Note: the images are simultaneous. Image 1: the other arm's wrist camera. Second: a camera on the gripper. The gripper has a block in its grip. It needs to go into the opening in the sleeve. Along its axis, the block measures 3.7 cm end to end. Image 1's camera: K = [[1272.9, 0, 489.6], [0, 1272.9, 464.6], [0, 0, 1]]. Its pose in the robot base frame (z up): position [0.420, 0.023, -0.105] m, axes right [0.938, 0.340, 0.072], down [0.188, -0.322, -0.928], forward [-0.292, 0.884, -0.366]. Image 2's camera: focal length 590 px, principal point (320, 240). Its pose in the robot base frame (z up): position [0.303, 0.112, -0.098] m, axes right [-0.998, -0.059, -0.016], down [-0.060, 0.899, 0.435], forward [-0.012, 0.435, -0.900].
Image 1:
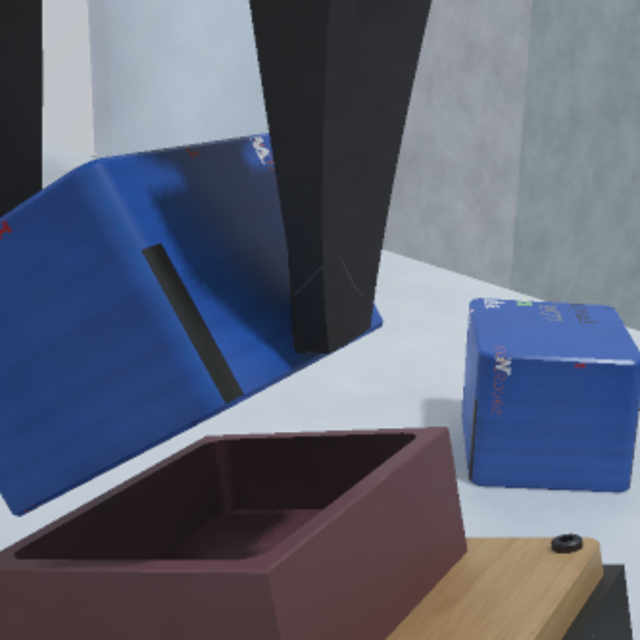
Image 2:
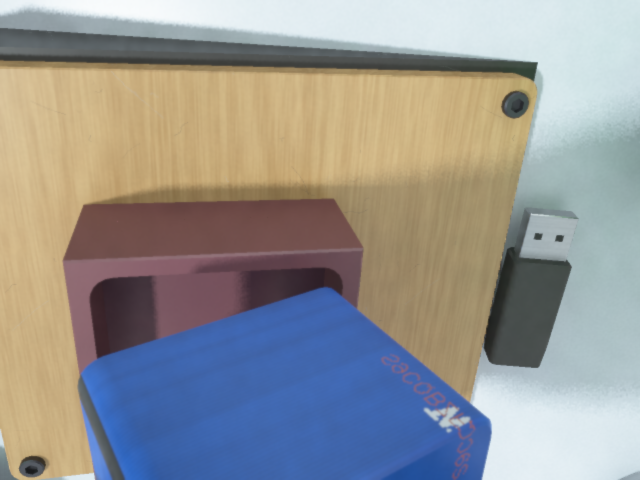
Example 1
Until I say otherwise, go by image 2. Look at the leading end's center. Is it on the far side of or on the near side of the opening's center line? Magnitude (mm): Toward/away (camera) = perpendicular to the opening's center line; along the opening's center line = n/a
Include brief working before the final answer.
Image 2: leading end at (227, 453), opening at (223, 403)
Image 1: leading end at (214, 414), opening at (230, 490)
Let g be the gap along the axis, d the offset away from image 2's camera, and s the offset to the right in image 2
s ≈ 0.0 mm
In image 2 it looks 8.7 mm out along the axis: 0.66 g + 0.75 d = 8.7
In image 1 it looks 12.6 mm out along the axis: 0.96 g + 0.24 d + 0.14 s = 12.6
Solving: g = 13.1 mm, d = 0.1 mm
=> far side, 0.1 mm
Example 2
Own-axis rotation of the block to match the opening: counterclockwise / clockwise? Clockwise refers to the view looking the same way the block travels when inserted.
clockwise
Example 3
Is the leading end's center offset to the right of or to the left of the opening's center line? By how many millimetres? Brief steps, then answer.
Leading end at (227, 453), opening at (223, 403)
Gap along the axis ≈ 13.1 mm
Pushed straight in, it lands at (223, 403)
Its miss has a component of 0.2 px left
Scale that way ≈ 5.13 px/mm
Offset = 0.2 / 5.13 = 0.0 mm
=> 0.0 mm
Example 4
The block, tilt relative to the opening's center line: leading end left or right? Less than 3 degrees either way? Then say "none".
left
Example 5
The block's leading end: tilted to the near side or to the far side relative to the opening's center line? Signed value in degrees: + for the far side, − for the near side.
-2
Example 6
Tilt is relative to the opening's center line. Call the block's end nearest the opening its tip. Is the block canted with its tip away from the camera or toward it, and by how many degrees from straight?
Tip toward the camera, 2°
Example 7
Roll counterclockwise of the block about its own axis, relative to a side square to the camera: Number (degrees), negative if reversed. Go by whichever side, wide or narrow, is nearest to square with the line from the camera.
-20
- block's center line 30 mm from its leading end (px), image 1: (122, 248)
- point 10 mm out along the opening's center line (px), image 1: (218, 432)
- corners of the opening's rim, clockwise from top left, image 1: (1, 559), (211, 439), (423, 432), (257, 560)
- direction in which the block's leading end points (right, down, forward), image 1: [0.46, 0.88, 0.14]
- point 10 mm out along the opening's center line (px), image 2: (227, 440)
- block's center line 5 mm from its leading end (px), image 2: (240, 472)
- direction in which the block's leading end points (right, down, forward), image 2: [-0.54, -0.40, 0.74]
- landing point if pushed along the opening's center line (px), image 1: (230, 490)
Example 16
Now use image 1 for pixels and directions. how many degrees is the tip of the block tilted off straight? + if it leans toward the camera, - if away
+12°
